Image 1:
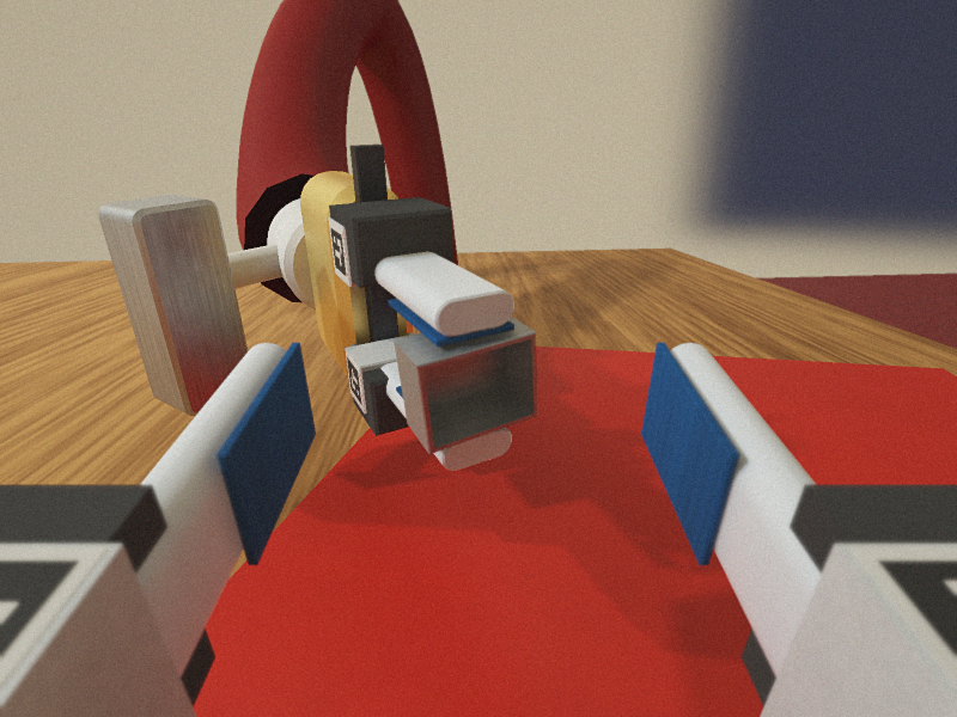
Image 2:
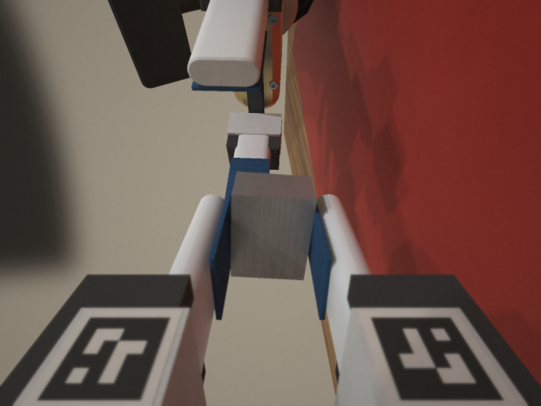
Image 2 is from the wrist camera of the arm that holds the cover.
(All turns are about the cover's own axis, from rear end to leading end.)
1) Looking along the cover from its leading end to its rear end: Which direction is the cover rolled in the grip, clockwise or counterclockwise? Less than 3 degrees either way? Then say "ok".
Counterclockwise
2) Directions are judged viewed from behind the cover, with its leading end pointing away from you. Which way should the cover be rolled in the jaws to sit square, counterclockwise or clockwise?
Counterclockwise
